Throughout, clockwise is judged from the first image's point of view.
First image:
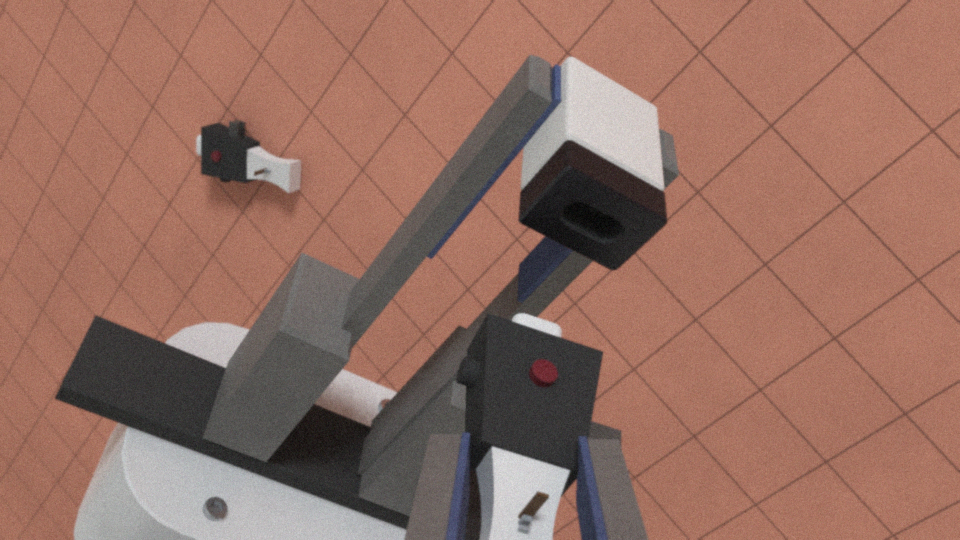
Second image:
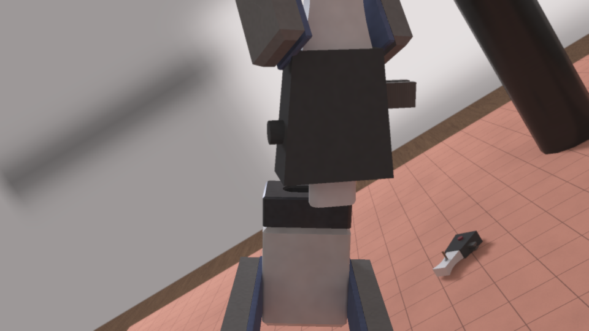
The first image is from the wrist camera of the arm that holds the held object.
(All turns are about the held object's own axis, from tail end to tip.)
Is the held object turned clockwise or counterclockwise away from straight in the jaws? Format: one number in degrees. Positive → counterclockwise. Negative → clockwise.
-20.3
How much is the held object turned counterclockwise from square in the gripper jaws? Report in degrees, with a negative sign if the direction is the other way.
-20.3
